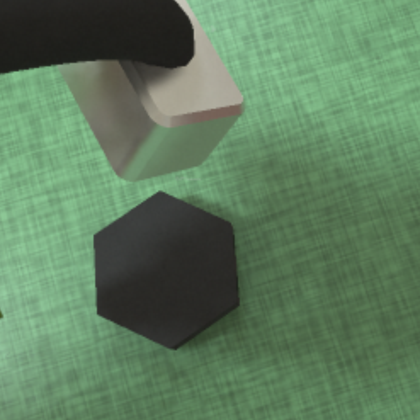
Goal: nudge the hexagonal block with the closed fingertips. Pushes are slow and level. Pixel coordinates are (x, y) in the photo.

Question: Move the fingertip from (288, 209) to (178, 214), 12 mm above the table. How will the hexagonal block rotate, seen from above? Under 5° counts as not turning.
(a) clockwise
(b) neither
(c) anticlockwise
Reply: c
